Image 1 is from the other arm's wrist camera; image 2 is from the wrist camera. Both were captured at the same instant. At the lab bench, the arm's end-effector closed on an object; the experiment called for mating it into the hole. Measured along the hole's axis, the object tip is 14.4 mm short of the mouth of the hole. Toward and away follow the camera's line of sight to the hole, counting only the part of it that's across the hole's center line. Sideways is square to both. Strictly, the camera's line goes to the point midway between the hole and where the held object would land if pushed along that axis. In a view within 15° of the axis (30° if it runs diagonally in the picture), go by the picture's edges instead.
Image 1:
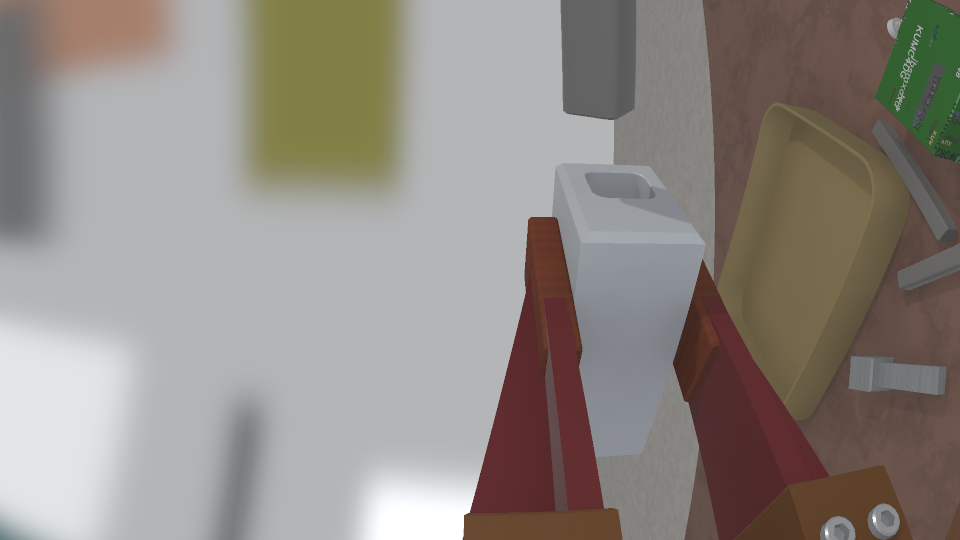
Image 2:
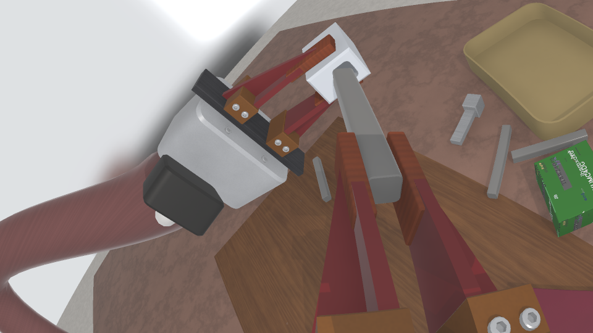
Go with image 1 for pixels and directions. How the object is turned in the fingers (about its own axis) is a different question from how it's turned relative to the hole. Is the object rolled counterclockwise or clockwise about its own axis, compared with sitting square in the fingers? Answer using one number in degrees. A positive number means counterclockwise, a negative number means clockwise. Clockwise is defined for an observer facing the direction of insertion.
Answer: 5
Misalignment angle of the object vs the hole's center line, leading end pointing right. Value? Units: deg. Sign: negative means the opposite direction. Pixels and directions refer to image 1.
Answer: 4
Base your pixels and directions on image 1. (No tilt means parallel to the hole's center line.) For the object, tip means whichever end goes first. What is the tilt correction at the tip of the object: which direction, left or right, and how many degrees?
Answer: Left, 4°
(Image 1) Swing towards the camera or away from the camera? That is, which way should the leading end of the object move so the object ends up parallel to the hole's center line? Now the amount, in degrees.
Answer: 1 degree away
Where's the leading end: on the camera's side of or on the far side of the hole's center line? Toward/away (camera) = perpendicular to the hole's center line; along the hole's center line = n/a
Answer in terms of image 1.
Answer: Camera's side
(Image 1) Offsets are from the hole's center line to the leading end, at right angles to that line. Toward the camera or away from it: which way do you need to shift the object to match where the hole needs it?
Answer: Away
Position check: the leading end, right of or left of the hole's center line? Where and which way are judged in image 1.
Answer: Left
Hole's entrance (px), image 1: x=620, y=184
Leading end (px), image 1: x=599, y=110
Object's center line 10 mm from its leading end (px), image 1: x=599, y=55
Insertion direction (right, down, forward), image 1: [0.00, 0.84, 0.55]
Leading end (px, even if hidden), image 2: x=343, y=77
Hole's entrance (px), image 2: x=345, y=73
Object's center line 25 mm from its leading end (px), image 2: x=350, y=96
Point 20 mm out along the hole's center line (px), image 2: x=351, y=88
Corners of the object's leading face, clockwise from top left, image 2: x=333, y=69, x=352, y=68, x=352, y=85, x=334, y=86
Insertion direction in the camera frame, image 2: [-0.03, -0.65, 0.76]
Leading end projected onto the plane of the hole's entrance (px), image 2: x=339, y=67
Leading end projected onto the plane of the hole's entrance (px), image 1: x=592, y=183
